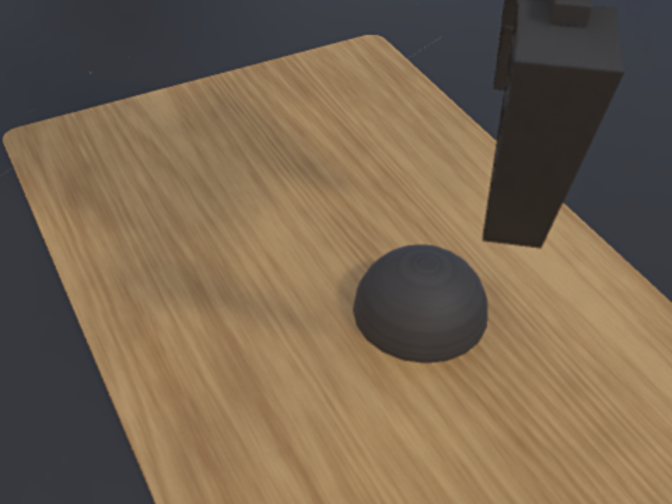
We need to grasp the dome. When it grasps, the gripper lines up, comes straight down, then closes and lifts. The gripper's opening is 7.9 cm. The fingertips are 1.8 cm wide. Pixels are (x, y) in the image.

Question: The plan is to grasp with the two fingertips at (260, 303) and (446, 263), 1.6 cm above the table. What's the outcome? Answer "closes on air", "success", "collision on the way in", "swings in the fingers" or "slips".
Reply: collision on the way in
